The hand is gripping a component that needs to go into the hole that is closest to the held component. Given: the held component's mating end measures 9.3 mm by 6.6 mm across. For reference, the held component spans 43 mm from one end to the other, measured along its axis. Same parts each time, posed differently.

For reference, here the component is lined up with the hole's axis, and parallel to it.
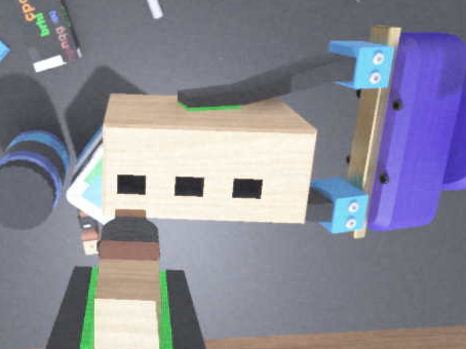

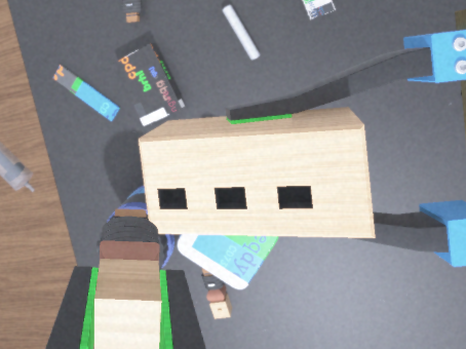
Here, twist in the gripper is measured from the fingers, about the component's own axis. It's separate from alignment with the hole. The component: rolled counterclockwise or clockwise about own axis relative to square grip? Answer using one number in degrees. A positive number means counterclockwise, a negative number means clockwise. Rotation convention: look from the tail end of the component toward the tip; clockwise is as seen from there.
0
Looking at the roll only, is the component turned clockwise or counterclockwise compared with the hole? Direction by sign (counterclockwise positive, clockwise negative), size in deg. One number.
-11
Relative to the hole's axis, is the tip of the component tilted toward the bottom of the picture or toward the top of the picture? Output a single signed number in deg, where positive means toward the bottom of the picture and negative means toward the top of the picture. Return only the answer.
-8
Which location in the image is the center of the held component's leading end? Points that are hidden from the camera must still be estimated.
[130, 218]
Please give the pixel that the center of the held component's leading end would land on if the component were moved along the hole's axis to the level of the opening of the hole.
[155, 191]
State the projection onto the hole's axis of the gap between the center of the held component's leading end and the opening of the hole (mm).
26.6 mm

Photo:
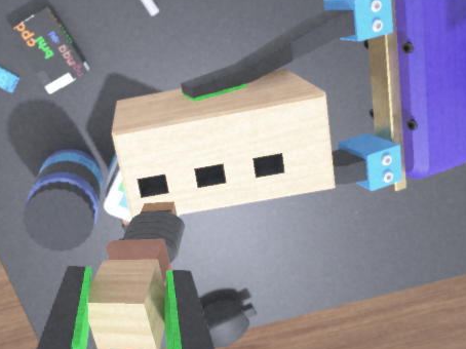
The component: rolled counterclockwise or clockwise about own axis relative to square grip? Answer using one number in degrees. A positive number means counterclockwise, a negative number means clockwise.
+16
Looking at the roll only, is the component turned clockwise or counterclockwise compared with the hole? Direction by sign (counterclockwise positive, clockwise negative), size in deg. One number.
+2
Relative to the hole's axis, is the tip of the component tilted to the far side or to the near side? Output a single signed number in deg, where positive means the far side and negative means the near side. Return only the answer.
-4
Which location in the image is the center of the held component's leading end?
[161, 211]
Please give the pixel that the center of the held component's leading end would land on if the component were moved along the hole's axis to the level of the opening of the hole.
[158, 176]
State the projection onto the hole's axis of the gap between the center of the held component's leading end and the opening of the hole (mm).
23.8 mm

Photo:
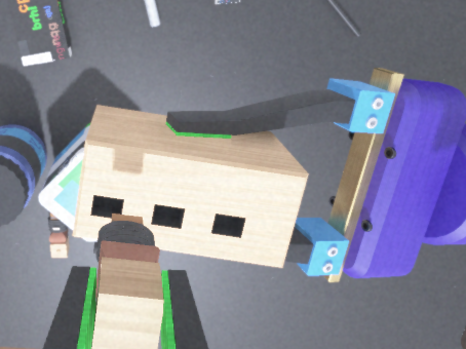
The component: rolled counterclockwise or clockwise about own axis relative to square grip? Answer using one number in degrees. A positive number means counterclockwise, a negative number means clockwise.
-6
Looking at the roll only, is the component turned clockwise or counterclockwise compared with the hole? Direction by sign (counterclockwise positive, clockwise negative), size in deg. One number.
+2
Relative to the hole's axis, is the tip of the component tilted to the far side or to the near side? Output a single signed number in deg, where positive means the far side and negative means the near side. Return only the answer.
+4
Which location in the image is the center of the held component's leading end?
[126, 224]
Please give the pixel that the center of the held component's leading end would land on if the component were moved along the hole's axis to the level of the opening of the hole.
[126, 204]
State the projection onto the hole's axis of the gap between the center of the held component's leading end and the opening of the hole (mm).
12.2 mm

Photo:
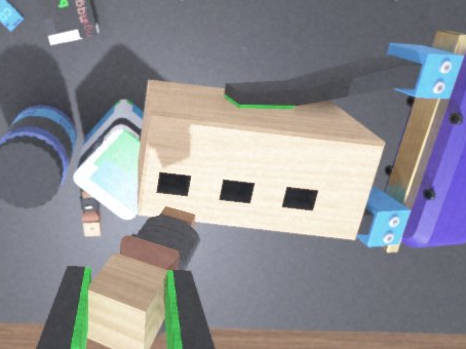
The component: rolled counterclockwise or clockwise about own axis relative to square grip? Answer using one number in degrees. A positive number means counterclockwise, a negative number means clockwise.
0
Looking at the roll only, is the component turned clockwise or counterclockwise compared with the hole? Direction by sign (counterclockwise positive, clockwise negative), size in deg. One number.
+4
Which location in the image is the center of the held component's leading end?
[180, 219]
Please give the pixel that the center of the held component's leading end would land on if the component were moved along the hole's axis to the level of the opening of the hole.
[176, 196]
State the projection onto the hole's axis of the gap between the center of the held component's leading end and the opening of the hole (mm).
12.9 mm

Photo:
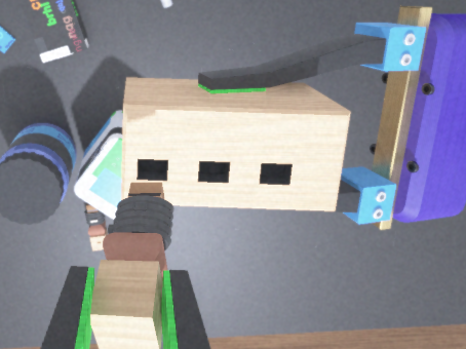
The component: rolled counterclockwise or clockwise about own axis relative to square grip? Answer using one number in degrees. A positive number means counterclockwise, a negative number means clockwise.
+10
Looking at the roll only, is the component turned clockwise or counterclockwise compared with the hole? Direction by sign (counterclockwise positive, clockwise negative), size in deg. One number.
+9
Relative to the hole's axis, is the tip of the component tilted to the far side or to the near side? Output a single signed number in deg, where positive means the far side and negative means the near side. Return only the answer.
-17
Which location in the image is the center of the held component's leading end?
[148, 190]
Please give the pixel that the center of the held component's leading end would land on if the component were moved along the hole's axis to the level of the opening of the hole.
[146, 165]
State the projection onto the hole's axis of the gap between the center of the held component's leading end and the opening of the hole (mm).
17.4 mm

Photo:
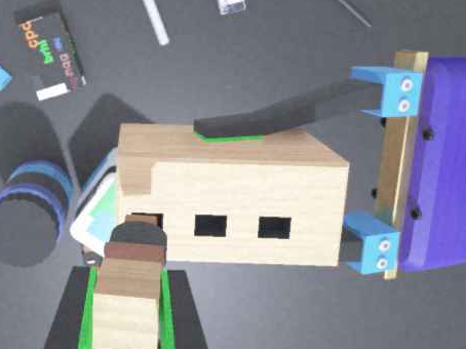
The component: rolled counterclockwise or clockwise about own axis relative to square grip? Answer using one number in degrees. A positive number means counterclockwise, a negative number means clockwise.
0
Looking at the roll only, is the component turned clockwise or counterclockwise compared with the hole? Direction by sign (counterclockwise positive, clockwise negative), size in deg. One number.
0
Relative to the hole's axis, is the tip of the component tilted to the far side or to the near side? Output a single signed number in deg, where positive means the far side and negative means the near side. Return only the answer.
0
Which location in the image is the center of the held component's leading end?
[141, 224]
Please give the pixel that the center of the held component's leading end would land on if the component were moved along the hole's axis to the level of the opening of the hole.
[140, 213]
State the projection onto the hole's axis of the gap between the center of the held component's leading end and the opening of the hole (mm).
7.9 mm

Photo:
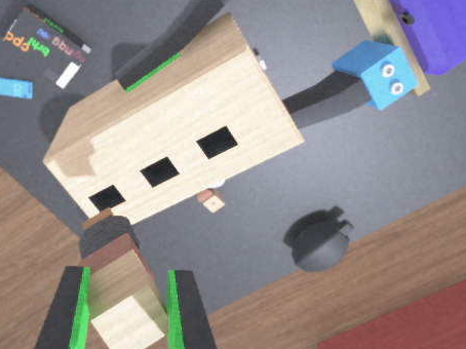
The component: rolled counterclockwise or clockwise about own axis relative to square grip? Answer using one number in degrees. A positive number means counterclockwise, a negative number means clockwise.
+29
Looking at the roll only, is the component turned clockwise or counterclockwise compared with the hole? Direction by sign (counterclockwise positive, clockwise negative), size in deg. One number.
-7
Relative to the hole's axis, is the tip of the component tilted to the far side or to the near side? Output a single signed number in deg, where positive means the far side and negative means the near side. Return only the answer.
+14
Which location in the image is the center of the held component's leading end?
[100, 222]
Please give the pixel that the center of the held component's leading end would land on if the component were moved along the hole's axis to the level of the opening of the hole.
[106, 198]
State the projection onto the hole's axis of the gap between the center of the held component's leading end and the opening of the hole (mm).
12.1 mm
